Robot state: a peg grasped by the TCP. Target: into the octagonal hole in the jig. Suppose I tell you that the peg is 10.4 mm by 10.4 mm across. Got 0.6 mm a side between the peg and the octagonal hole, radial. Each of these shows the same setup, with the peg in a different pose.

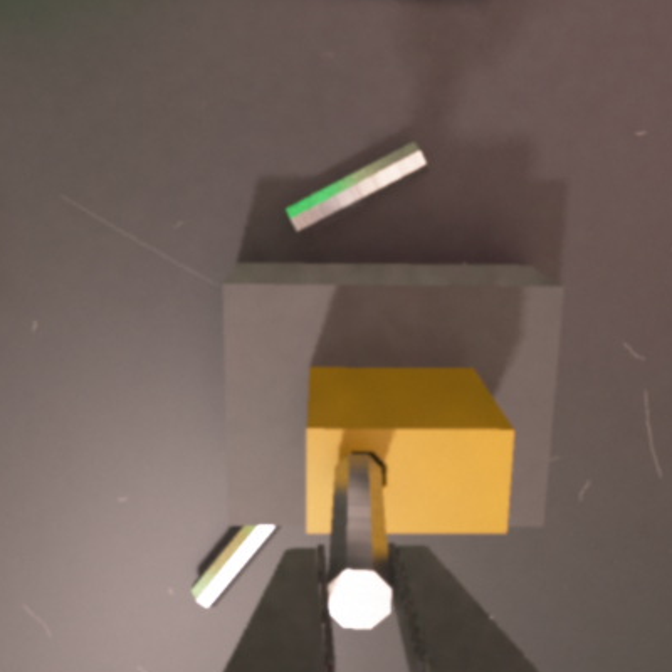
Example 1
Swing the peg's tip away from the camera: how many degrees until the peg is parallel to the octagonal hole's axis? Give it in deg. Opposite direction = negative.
-1
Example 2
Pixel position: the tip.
(357, 475)
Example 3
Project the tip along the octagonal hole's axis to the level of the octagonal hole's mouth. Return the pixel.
(356, 469)
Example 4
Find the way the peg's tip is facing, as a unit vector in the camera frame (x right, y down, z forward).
[0.04, -0.22, 0.98]

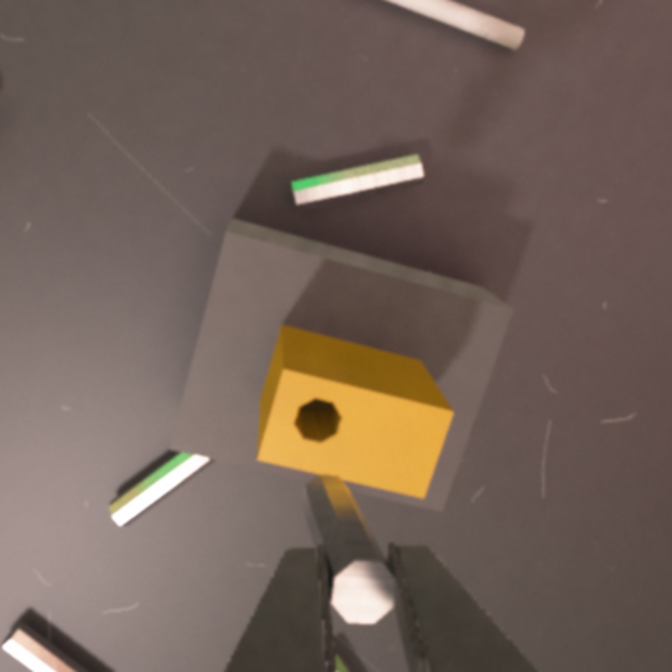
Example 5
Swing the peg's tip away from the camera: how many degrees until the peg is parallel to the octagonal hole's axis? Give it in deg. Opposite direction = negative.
-8
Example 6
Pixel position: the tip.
(325, 497)
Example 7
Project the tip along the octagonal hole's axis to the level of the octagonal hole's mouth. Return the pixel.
(317, 442)
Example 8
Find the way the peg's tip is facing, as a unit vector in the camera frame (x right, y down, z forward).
[-0.15, -0.07, 0.99]

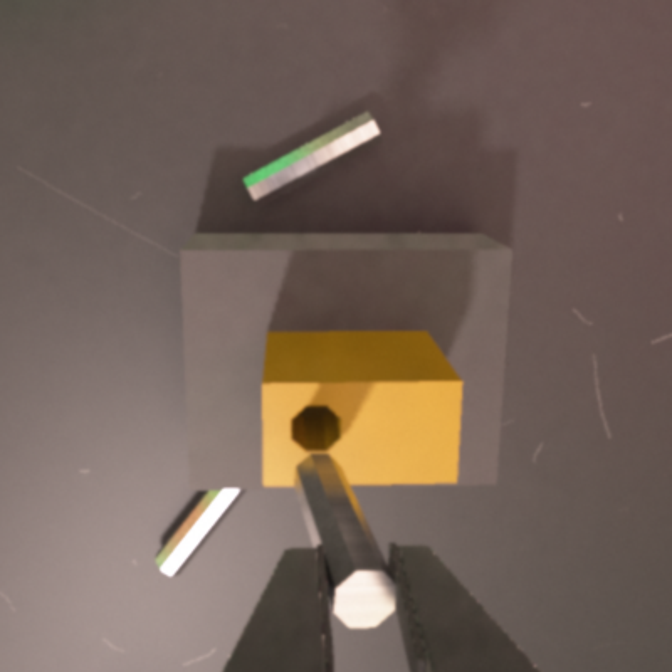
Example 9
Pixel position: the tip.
(317, 475)
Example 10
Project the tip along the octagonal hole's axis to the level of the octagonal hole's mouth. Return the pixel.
(315, 454)
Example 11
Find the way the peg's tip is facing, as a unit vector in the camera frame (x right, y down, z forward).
[-0.19, -0.22, 0.96]

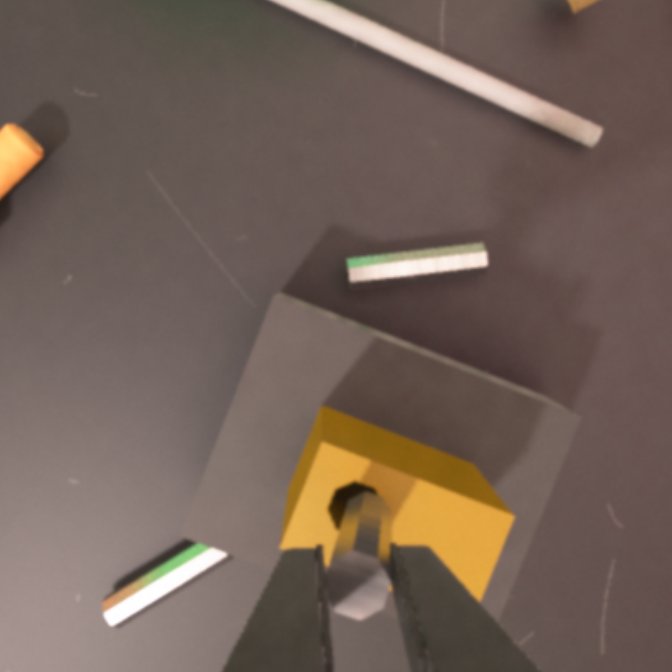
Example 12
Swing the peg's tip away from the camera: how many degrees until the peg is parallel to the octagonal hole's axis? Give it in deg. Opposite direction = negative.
-6
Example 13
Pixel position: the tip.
(368, 516)
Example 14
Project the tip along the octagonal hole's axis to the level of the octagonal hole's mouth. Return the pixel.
(367, 515)
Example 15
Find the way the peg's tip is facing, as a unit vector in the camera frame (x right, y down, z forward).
[0.10, 0.05, 0.99]

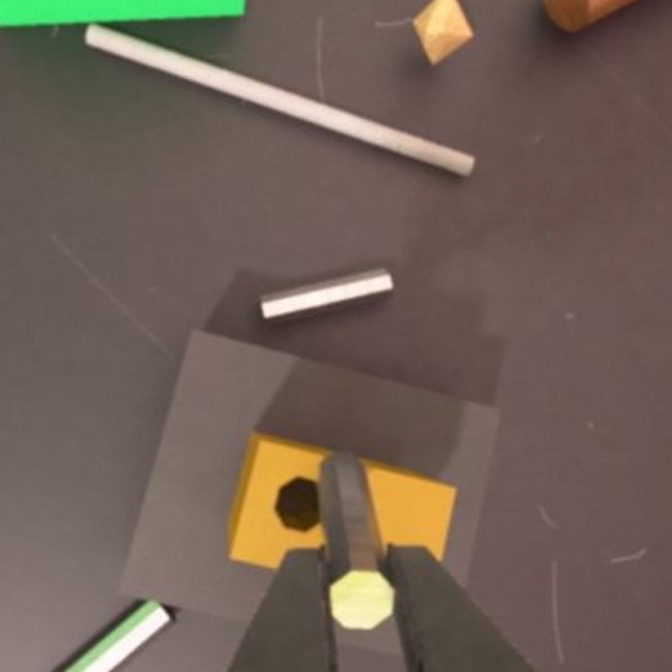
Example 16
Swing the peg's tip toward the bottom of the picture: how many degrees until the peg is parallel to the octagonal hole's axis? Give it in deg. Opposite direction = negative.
21
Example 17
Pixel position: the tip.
(341, 473)
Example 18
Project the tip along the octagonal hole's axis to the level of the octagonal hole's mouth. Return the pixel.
(338, 472)
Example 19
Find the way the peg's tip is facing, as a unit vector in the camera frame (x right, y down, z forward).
[-0.06, -0.23, 0.97]

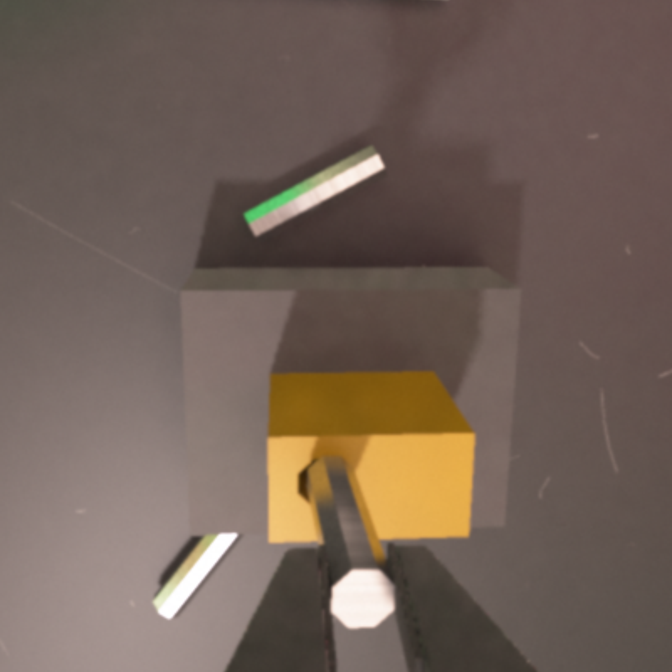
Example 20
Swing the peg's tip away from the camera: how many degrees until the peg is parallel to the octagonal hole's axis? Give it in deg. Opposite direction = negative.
-1
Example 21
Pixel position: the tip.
(330, 477)
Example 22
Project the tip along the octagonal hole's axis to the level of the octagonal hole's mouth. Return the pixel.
(329, 472)
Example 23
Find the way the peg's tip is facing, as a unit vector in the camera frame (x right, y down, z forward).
[-0.12, -0.20, 0.97]
